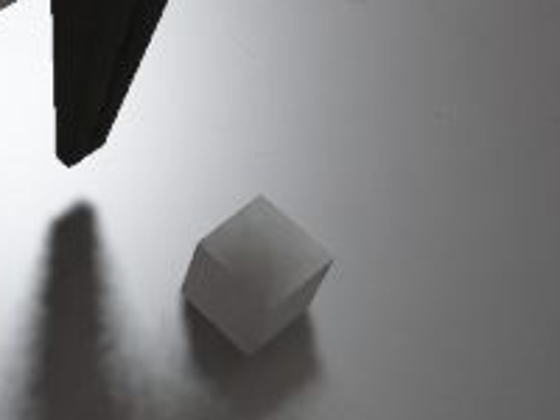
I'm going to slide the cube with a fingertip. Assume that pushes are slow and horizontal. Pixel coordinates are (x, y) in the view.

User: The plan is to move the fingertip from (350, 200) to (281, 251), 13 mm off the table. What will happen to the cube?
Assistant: It slides along with almost no turn.
